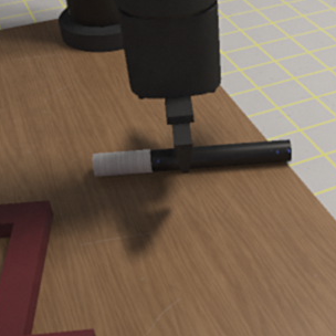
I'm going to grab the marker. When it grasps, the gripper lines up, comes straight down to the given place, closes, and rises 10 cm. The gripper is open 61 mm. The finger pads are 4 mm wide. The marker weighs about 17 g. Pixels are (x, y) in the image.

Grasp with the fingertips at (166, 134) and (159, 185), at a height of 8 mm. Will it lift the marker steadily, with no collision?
Yes
